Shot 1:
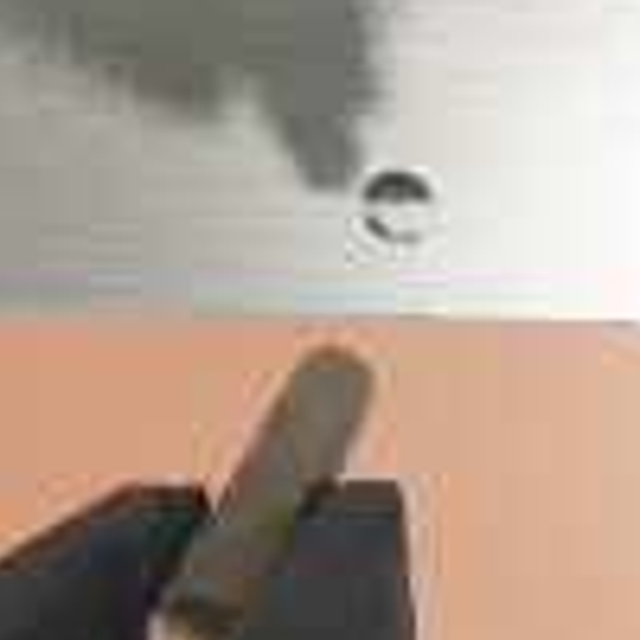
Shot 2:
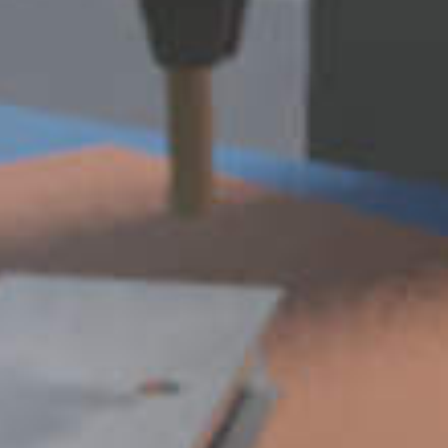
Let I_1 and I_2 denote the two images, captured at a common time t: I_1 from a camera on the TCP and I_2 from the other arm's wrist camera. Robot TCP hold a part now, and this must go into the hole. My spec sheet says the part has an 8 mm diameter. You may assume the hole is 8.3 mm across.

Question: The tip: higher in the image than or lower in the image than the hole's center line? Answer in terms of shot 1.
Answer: lower
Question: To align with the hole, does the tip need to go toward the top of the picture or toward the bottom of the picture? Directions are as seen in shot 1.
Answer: up
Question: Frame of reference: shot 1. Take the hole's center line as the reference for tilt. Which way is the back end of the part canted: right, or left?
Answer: It's canted right.
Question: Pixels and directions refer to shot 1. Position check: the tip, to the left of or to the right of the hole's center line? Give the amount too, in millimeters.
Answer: right, 1.8 mm
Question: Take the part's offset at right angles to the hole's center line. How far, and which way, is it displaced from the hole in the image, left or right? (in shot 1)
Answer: 1.8 mm right
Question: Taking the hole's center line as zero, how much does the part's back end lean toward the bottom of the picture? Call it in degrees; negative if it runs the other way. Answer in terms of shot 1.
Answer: -1
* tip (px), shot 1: (333, 387)
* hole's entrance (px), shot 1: (398, 207)
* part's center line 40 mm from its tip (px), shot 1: (215, 620)
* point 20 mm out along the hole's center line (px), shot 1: (344, 274)
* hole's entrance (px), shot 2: (159, 388)
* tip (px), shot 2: (192, 215)
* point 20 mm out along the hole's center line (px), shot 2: (156, 281)
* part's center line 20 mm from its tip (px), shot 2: (189, 96)
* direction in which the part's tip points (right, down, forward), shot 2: [0.01, 0.92, 0.38]
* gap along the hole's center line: 31.7 mm
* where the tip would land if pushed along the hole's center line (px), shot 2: (195, 387)
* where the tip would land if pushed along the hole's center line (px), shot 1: (418, 264)
